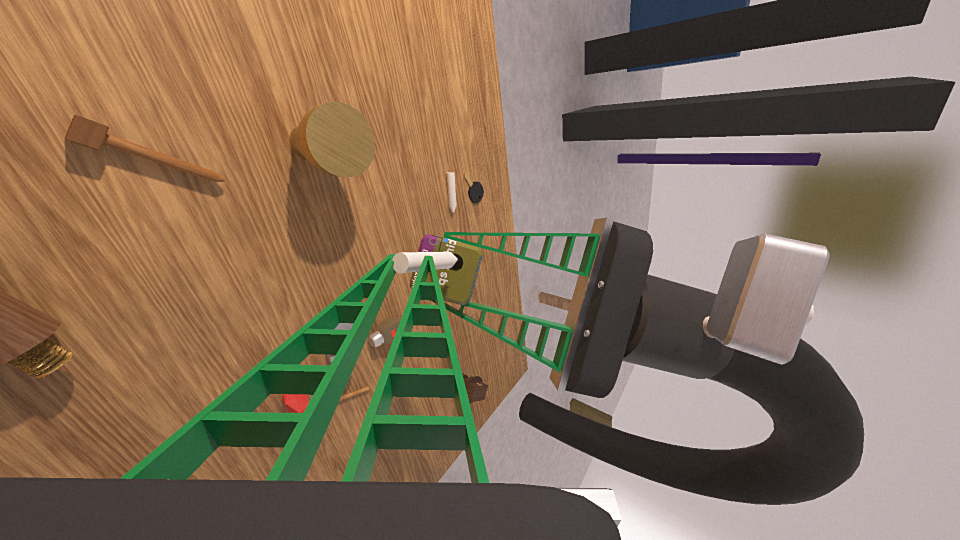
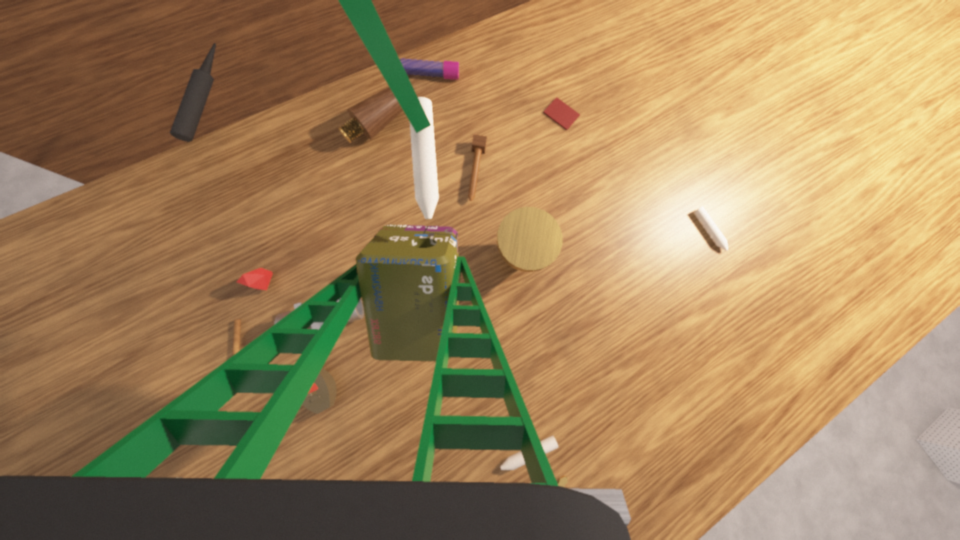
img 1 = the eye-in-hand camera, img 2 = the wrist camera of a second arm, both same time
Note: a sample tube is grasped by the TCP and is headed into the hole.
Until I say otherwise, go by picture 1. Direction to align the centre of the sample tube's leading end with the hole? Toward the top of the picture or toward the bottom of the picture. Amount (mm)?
2.6 mm down
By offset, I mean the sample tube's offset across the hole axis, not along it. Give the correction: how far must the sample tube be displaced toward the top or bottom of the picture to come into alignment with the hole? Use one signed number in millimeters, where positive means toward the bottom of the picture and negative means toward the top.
+2.6 mm
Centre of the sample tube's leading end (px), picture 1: x=455, y=259
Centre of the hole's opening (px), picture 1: x=454, y=262
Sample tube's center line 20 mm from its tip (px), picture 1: x=436, y=260
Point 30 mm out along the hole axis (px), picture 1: x=449, y=265
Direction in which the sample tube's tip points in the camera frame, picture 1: [0.41, -0.03, 0.91]
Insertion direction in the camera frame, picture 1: [-0.04, -0.04, 1.00]
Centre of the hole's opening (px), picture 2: x=423, y=242
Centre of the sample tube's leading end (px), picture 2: x=428, y=218
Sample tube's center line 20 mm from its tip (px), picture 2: x=425, y=171
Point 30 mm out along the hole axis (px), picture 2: x=419, y=172
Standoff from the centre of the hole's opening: 11.4 mm
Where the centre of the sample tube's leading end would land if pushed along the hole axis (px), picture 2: x=429, y=244
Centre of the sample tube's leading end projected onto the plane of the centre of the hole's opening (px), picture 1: x=457, y=258
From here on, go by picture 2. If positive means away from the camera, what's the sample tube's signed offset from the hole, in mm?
-1.8 mm
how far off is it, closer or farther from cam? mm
closer, 1.8 mm
